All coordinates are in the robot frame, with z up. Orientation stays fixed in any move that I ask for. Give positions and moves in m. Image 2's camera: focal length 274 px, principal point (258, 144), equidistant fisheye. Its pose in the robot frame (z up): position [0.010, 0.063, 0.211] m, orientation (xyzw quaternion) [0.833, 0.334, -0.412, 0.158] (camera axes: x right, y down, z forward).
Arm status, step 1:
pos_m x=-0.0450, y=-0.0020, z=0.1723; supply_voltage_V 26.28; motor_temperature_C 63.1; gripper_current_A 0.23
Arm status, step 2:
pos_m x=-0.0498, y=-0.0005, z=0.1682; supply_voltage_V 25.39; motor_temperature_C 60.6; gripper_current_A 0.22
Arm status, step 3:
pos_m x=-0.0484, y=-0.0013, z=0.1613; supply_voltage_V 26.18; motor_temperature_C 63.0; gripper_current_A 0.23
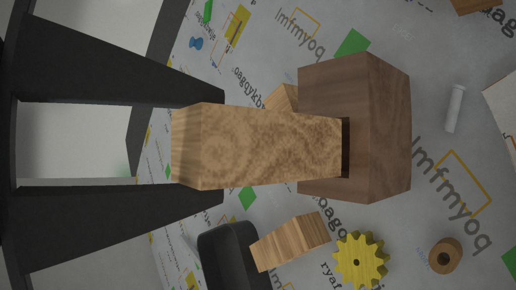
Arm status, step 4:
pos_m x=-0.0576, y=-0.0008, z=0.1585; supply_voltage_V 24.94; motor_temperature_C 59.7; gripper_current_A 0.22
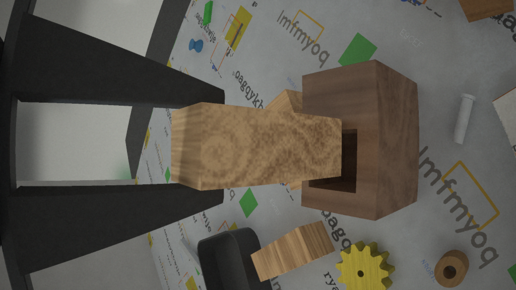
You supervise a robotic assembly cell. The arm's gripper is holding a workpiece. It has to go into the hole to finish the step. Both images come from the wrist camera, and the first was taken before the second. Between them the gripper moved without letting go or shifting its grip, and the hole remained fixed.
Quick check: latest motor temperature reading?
59.7 C

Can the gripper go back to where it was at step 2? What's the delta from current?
x=0.0078, y=0.0003, z=0.0097

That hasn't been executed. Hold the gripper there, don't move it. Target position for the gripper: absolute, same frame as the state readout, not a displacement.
x=-0.0576, y=-0.0008, z=0.1585
